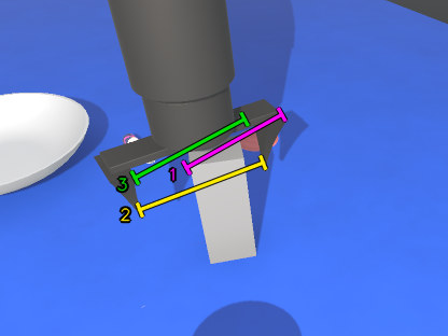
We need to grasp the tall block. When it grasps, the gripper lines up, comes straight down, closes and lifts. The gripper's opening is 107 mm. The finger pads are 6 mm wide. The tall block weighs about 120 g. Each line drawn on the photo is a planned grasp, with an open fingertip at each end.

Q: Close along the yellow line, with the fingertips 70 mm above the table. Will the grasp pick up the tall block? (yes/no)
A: yes
